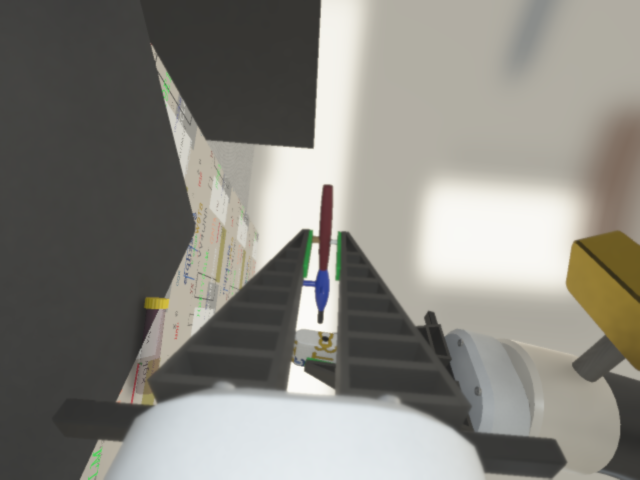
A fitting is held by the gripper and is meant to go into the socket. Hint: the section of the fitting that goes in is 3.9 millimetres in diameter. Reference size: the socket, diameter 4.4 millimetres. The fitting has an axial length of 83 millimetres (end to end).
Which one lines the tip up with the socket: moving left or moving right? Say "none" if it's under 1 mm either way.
Right
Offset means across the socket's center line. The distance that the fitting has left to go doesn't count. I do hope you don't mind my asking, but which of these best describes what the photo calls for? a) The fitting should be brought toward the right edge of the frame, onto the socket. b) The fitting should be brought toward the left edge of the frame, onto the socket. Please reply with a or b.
a
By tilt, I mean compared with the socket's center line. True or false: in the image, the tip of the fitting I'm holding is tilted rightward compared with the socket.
True
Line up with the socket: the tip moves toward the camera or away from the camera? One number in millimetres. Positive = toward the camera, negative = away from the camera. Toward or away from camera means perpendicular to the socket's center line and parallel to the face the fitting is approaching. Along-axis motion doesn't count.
0.7
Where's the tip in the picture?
(320, 322)
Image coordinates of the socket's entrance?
(325, 338)
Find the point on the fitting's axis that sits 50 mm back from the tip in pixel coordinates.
(324, 250)
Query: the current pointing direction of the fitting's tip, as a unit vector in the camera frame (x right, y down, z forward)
[-0.04, 0.83, 0.56]
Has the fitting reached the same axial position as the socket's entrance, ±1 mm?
No
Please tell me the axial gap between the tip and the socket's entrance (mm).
11.9 mm
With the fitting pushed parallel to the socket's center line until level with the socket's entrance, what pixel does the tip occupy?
(316, 335)
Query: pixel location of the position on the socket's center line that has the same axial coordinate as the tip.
(328, 325)
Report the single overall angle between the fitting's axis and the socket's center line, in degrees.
7.2 degrees
